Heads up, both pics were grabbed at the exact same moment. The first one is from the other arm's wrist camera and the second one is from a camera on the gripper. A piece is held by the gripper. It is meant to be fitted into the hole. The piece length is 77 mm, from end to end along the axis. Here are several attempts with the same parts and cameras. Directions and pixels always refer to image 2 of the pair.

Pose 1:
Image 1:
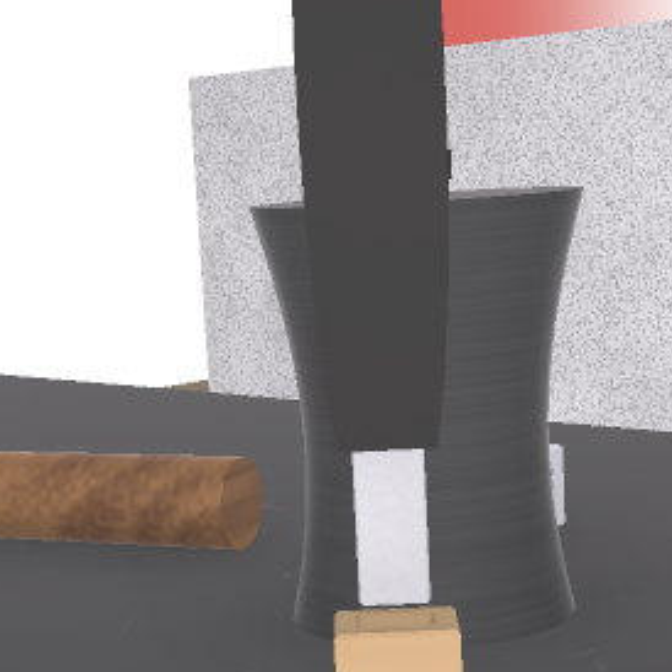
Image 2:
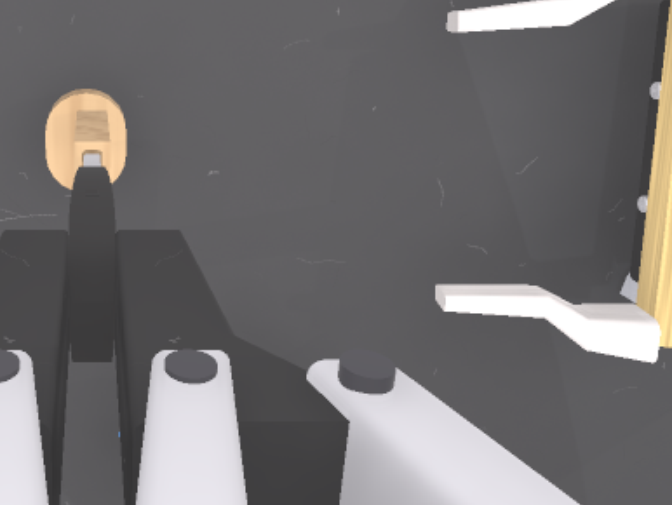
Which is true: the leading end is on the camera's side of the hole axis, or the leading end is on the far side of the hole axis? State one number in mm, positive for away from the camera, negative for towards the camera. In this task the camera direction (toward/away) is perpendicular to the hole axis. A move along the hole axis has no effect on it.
0.0
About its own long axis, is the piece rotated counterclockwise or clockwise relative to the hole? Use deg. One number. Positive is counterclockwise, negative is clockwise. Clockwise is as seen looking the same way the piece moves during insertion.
0.0
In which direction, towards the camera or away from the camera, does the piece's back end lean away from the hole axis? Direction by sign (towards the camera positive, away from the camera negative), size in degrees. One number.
0.0
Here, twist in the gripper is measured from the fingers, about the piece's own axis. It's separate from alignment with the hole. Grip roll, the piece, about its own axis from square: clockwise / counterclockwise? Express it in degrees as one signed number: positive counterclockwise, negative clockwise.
0.0
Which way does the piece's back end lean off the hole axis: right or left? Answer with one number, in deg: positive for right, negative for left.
0.0
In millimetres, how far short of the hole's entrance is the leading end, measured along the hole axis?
2.0 mm

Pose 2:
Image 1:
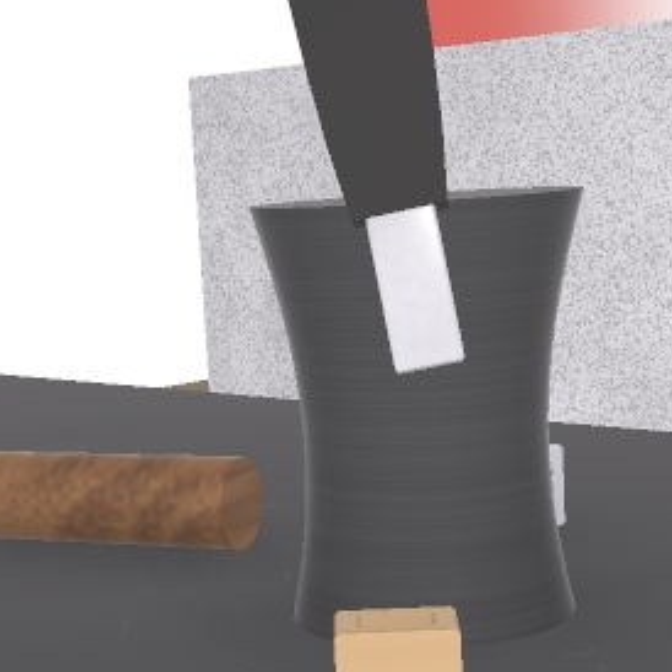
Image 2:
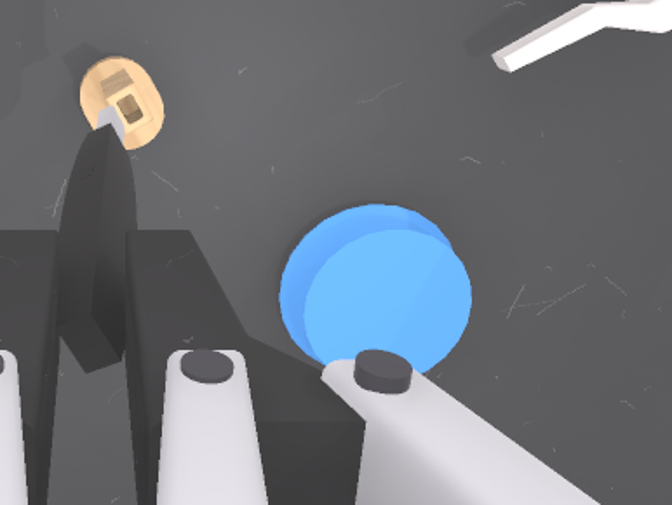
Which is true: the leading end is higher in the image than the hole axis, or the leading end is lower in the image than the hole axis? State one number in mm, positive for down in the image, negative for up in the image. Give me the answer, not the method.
-1.4
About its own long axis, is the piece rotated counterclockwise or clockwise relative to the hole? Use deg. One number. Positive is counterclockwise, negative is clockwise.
-2.5
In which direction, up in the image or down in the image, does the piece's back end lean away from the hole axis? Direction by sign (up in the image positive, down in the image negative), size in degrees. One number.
-12.6
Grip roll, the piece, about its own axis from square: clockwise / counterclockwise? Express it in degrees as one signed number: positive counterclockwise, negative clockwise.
27.7
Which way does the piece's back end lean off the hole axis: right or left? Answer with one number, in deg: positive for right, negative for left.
-5.3
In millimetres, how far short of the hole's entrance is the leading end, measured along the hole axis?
22.6 mm

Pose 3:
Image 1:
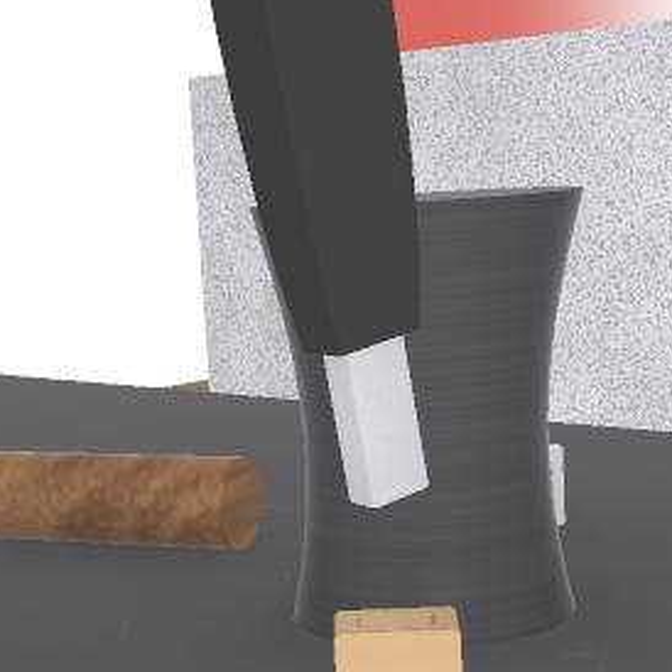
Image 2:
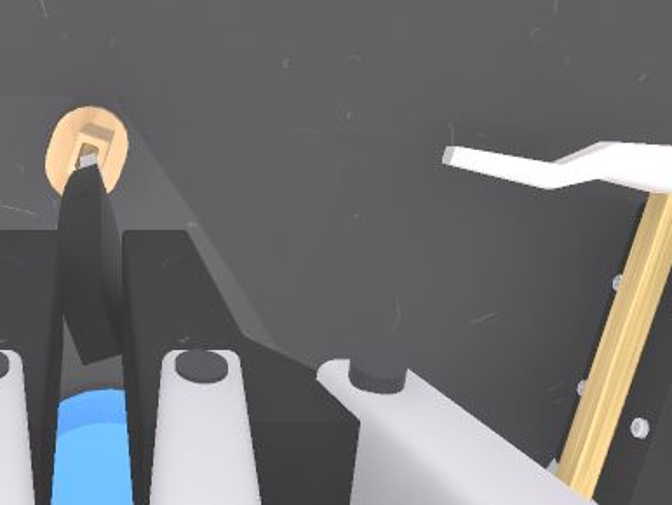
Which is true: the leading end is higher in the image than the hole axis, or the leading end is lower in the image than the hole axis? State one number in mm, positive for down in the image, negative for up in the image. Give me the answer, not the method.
0.7
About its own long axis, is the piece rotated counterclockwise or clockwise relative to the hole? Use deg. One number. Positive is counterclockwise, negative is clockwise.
37.1
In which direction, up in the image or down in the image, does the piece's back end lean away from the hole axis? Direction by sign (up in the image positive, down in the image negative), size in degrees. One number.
-8.8
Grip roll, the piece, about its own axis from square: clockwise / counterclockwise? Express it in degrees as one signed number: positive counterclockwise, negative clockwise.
18.9
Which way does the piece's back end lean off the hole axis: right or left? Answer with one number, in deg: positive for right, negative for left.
4.0
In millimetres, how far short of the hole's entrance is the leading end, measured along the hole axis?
12.2 mm

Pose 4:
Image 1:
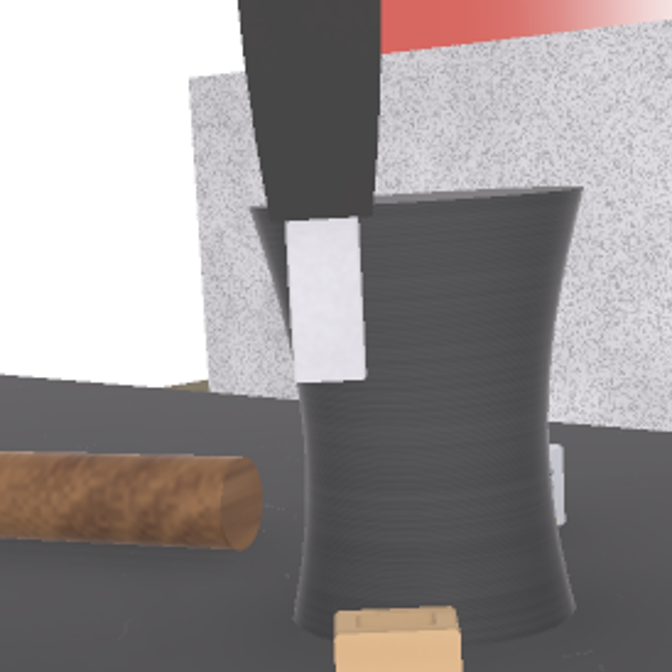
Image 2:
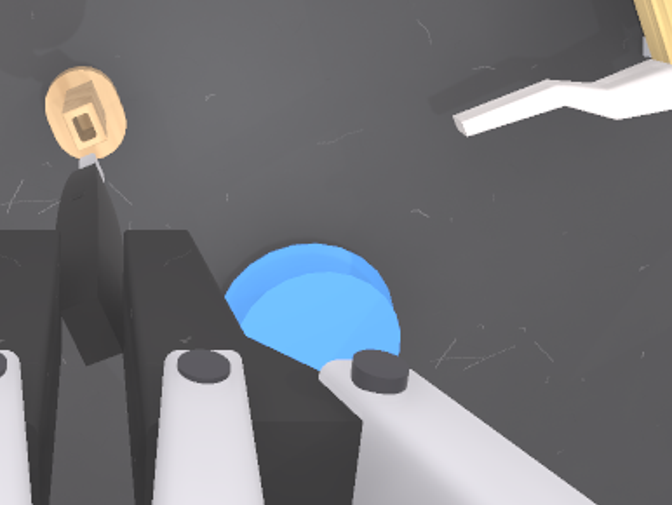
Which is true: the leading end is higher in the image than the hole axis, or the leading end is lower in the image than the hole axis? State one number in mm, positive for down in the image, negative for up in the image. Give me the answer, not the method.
4.4
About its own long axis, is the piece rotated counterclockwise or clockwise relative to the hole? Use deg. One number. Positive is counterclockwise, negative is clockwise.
0.5
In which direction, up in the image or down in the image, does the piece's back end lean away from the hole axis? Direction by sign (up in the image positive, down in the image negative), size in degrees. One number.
0.0
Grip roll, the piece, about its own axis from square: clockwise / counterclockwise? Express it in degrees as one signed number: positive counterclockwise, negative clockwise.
22.9
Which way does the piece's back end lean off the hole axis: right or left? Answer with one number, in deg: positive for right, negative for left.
0.0
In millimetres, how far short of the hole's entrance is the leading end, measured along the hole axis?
22.5 mm
